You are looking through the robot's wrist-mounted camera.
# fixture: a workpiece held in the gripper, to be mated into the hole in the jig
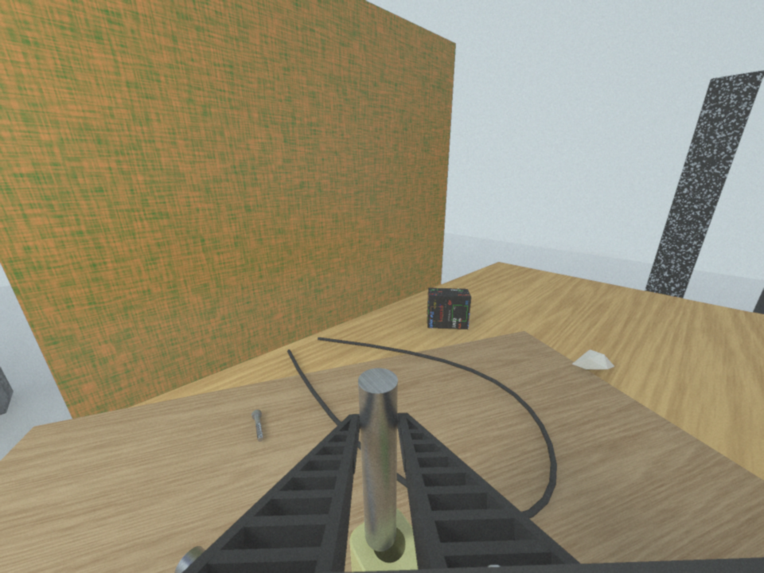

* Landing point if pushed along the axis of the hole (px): (380, 535)
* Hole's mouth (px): (389, 543)
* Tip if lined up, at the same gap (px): (389, 540)
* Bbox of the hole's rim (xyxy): [372, 525, 405, 563]
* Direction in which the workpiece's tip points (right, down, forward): [0.01, 0.94, 0.35]
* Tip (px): (380, 533)

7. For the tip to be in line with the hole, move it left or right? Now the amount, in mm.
Right, 4.7 mm
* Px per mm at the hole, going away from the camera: 2.1
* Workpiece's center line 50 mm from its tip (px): (379, 468)
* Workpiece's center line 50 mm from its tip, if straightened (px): (379, 468)

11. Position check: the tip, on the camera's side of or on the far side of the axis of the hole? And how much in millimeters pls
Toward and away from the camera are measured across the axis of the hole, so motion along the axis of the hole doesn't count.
Far side, 3.6 mm

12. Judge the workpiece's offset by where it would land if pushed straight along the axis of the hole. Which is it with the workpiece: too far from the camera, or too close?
Too far from the camera, 3.6 mm.
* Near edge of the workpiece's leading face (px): (380, 551)
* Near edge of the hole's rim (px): (389, 563)
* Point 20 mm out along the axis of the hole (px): (389, 518)
